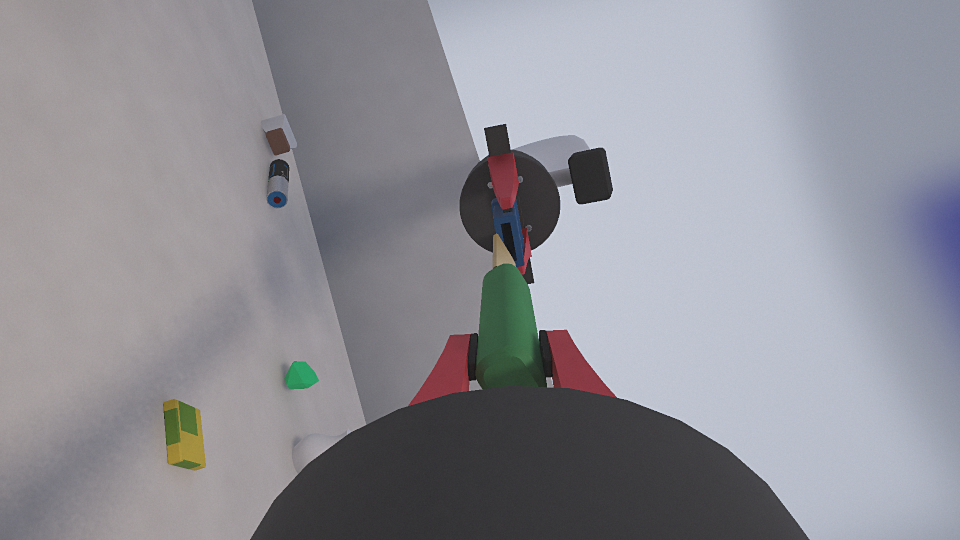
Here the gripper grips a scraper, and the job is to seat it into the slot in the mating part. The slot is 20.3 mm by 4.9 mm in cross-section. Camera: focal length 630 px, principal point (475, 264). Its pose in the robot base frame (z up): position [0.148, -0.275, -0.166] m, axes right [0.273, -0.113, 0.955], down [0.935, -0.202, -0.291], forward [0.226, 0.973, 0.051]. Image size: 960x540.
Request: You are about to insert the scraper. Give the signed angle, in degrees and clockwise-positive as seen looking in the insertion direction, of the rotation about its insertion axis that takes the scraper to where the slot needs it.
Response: +21°
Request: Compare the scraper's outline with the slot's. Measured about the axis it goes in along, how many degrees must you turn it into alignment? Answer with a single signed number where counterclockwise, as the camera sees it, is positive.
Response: -21 degrees
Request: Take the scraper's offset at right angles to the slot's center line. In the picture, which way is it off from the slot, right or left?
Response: left
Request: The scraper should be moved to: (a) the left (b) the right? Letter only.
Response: b
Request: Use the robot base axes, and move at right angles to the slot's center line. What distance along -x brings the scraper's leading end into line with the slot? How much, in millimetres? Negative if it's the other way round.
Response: -2.9
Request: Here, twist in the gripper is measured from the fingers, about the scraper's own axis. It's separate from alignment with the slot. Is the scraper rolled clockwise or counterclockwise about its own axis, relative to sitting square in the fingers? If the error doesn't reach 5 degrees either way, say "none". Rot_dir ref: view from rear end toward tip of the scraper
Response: counterclockwise
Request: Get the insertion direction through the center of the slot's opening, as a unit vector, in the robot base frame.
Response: [0.00, 0.99, 0.16]
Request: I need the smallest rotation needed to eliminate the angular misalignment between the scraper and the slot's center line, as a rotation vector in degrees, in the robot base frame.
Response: [0, 0, 0]
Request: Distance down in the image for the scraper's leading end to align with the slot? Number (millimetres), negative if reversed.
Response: +2.3
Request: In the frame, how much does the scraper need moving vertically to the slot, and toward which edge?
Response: 2.3 mm, toward the bottom edge
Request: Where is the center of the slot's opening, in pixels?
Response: (508, 242)
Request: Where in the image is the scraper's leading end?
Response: (504, 246)
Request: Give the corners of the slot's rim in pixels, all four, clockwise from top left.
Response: (500, 224), (510, 222), (517, 260), (507, 262)
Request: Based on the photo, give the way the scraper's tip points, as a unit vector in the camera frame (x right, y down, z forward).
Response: [0.03, -0.24, 0.97]
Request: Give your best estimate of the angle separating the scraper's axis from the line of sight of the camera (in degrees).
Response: 12 degrees
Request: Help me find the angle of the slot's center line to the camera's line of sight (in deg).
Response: 12 degrees
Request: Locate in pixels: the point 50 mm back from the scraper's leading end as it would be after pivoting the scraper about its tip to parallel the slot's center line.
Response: (504, 273)
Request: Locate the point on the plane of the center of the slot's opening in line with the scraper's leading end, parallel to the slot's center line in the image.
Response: (504, 237)
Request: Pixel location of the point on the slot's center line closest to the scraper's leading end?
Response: (509, 251)
